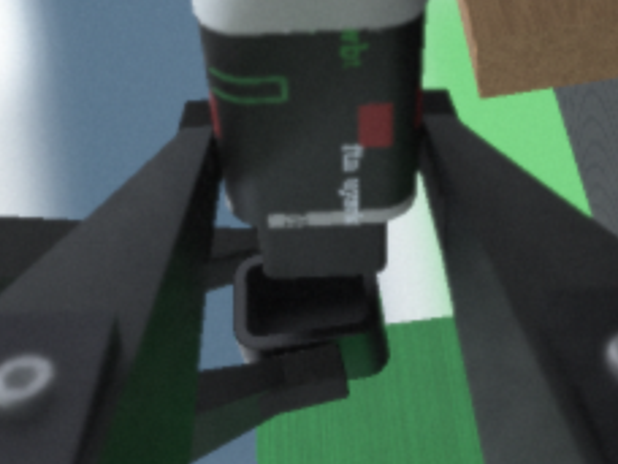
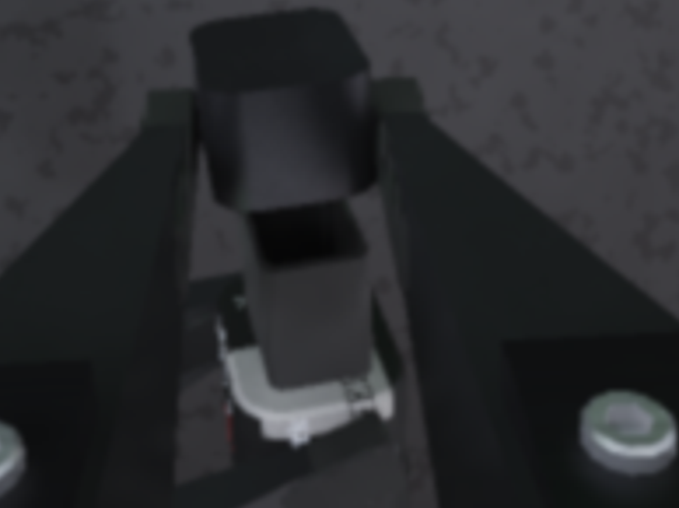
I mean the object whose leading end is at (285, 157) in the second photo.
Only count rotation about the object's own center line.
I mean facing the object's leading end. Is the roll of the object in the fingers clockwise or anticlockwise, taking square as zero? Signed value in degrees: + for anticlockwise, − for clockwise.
-7

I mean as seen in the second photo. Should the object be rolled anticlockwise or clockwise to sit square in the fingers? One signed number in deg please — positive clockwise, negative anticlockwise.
7

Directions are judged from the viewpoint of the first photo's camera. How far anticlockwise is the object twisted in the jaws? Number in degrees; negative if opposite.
-7

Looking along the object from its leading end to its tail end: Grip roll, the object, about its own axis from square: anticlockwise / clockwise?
clockwise
